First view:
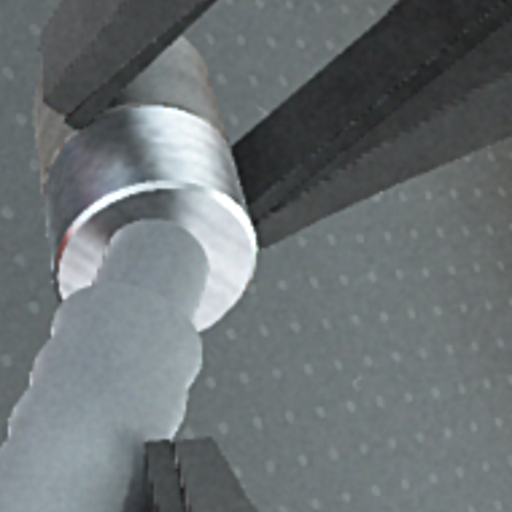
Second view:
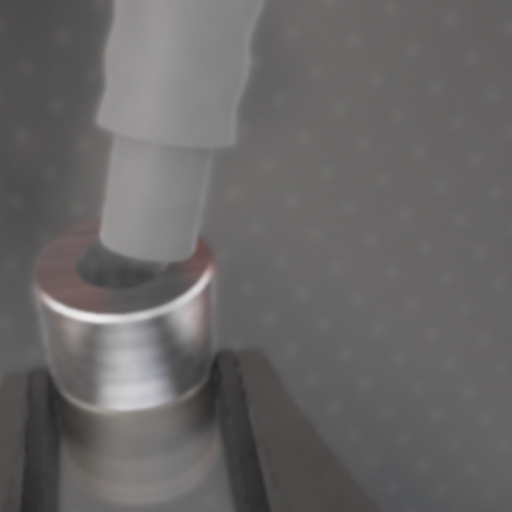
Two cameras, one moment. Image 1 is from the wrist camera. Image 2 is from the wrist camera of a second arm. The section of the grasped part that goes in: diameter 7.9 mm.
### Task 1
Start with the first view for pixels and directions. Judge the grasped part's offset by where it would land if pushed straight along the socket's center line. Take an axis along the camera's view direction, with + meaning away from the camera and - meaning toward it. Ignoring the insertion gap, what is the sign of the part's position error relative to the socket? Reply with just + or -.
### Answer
-
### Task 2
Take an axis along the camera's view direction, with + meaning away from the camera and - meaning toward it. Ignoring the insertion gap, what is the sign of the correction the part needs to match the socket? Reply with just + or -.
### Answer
+
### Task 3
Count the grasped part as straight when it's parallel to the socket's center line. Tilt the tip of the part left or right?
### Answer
Left
